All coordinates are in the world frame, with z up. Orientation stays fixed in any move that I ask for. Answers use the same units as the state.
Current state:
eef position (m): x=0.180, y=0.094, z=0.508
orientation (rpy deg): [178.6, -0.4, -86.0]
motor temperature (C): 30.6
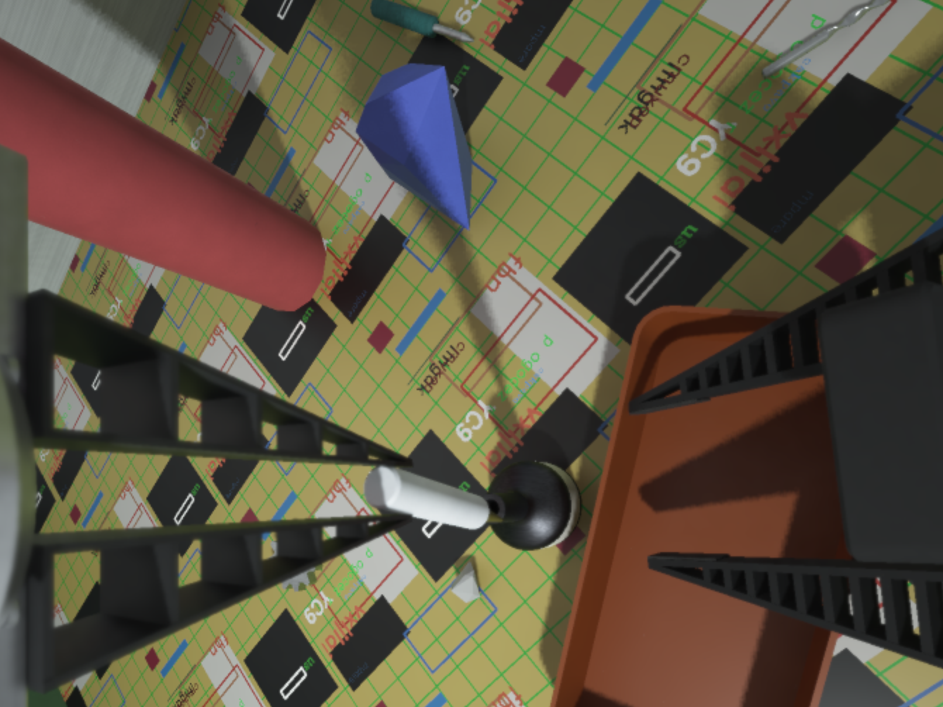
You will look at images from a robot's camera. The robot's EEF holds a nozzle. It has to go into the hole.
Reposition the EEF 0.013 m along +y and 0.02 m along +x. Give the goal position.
x=0.200, y=0.107, z=0.508

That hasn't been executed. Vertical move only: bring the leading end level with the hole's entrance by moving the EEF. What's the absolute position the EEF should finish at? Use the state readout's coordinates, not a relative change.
x=0.180, y=0.094, z=0.504
